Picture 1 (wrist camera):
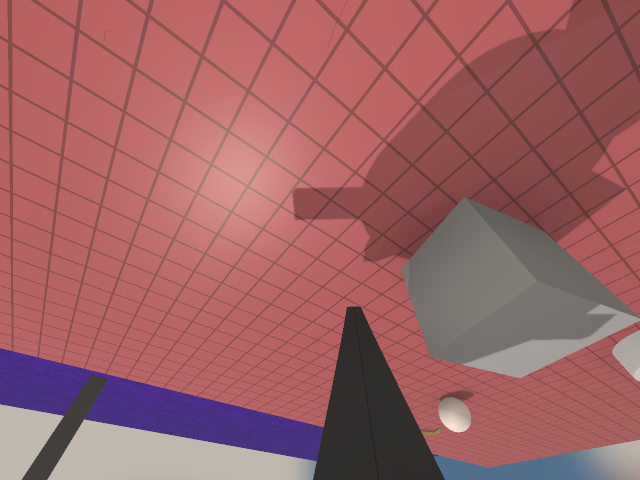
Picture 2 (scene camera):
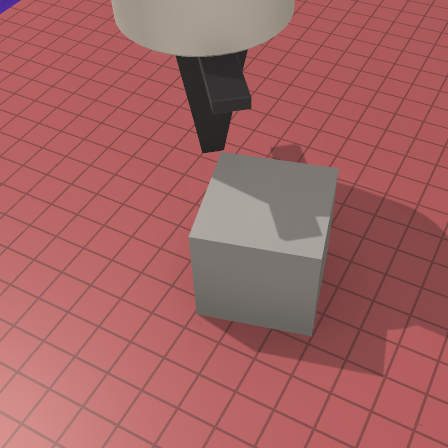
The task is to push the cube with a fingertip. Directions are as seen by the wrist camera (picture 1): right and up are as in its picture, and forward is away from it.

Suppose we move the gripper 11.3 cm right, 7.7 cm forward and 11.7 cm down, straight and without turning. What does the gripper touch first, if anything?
Nothing
